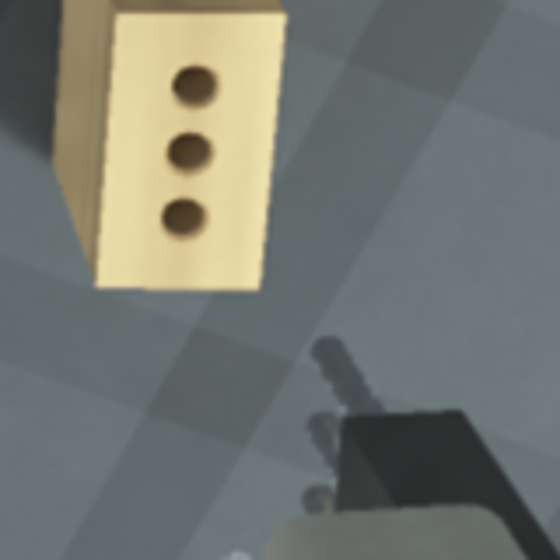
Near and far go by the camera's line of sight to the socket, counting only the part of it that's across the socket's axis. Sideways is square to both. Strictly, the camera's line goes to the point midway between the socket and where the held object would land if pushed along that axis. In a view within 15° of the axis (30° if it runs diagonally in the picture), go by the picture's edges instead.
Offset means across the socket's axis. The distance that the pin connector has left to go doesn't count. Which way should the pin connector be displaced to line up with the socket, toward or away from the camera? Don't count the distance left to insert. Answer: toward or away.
toward
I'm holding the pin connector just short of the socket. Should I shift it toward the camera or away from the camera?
I should shift it toward the camera.
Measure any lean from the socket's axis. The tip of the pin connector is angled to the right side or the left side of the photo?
It is angled to the left side.
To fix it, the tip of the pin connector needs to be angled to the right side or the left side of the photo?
It needs to be angled to the right side.
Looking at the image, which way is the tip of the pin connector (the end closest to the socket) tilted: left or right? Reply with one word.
left
